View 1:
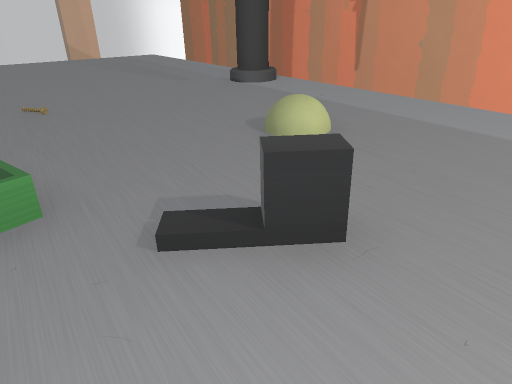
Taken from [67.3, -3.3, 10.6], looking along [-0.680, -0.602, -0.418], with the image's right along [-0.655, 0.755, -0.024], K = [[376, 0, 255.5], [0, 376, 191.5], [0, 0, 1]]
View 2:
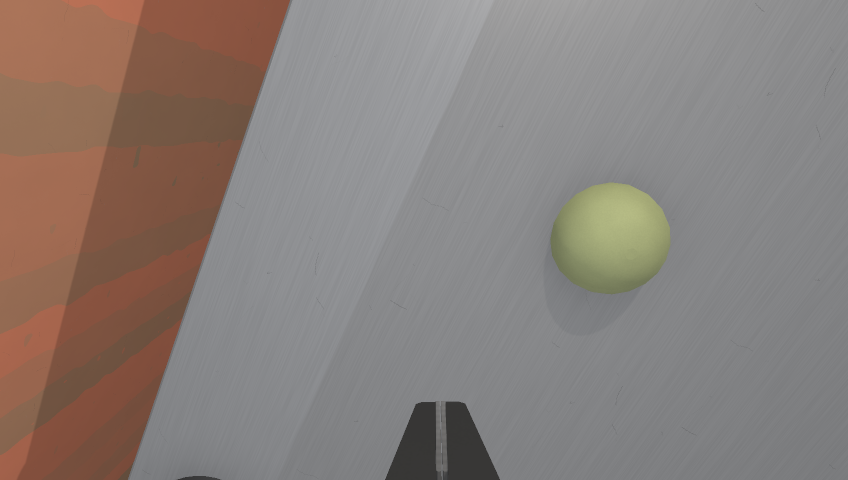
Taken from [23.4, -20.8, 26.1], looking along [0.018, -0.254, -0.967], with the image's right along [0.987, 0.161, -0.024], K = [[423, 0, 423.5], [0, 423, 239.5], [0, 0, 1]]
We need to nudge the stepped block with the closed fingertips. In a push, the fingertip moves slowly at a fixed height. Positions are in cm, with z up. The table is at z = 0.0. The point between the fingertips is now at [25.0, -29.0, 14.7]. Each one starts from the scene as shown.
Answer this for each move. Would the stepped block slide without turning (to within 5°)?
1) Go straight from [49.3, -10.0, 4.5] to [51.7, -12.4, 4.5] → Yes
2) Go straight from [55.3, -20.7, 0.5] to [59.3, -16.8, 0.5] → No
